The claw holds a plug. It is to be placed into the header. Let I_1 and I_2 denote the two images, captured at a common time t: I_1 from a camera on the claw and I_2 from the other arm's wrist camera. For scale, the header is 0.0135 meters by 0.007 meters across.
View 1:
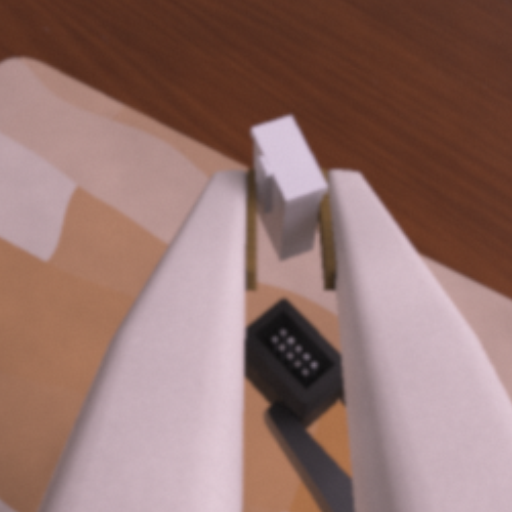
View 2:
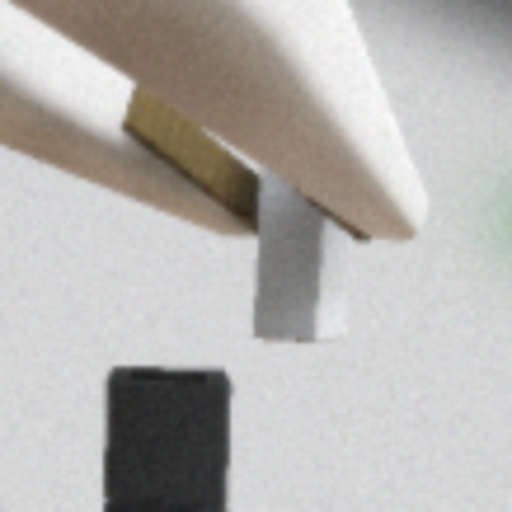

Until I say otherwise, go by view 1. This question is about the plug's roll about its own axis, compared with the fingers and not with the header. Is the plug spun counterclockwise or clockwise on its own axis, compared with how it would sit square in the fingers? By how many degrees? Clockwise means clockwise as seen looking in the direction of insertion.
22° counterclockwise

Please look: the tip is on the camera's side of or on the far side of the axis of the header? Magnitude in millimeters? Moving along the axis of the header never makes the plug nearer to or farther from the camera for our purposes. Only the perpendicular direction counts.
22 mm to the far side

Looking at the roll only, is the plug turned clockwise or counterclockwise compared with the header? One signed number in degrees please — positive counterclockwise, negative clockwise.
-19

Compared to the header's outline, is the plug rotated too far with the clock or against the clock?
with

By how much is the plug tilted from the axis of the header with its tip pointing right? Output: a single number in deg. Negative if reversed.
-1

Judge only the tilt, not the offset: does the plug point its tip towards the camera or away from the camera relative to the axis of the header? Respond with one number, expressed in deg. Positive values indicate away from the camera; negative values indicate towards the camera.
-1

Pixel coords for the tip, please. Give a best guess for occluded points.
[282, 226]

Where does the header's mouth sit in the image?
[294, 349]

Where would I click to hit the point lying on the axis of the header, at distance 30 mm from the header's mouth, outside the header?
[303, 279]

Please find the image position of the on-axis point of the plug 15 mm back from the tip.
[286, 183]

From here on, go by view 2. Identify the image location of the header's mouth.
[169, 375]

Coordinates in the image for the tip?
[300, 338]

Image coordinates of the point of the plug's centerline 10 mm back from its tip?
[306, 241]

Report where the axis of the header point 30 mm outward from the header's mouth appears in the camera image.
[178, 38]

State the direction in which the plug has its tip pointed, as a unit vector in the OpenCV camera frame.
[-0.05, 0.99, 0.14]

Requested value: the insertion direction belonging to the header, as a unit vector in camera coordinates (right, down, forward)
[-0.03, 0.99, 0.14]

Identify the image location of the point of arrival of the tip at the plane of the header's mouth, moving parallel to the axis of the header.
[299, 364]

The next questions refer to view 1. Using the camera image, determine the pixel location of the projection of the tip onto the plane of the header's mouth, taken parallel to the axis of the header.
[282, 233]

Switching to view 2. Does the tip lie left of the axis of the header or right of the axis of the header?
right

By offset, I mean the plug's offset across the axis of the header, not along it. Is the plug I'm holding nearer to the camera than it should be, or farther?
It's farther than it should be.
